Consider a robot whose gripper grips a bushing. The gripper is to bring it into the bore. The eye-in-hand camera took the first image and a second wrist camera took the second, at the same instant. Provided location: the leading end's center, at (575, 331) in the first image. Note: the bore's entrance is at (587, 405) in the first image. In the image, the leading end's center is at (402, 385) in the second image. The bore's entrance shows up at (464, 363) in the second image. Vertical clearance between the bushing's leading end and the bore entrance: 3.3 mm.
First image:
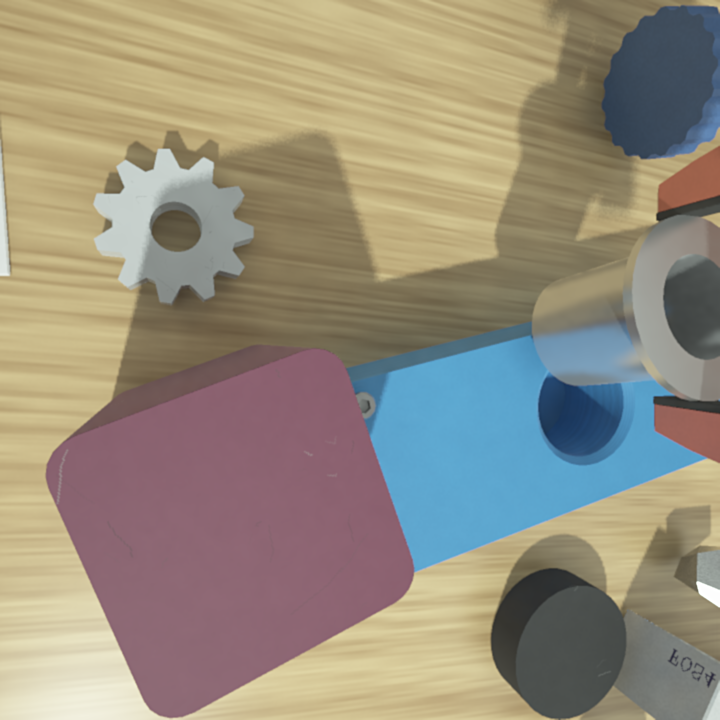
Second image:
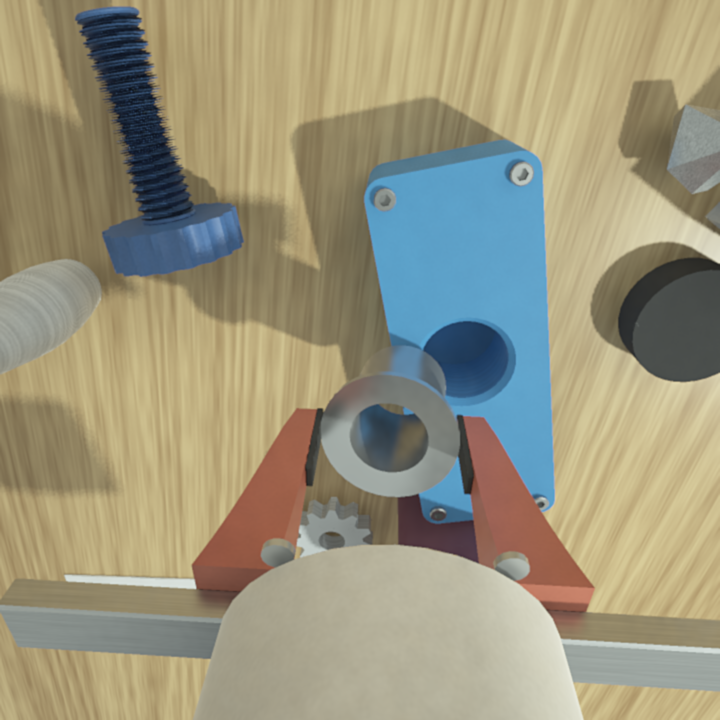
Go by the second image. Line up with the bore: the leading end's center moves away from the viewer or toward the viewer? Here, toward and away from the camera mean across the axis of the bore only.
toward
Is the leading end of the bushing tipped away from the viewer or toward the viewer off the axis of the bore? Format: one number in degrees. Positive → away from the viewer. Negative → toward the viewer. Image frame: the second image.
+6
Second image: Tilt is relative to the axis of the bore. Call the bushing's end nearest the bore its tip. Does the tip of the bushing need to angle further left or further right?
Further left
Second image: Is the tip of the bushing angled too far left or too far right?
Too far right
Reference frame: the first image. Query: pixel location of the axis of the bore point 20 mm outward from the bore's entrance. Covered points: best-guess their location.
(652, 416)
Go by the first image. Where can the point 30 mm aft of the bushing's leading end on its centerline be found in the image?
(692, 308)
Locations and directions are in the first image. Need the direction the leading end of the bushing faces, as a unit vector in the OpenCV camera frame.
[-0.38, 0.10, 0.92]
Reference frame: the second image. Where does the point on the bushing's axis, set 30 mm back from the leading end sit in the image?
(389, 435)
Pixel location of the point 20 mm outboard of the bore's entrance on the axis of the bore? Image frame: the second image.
(473, 398)
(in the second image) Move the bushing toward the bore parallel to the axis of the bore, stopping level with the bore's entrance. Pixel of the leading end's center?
(402, 380)
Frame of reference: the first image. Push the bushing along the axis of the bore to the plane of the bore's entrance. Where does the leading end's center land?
(566, 331)
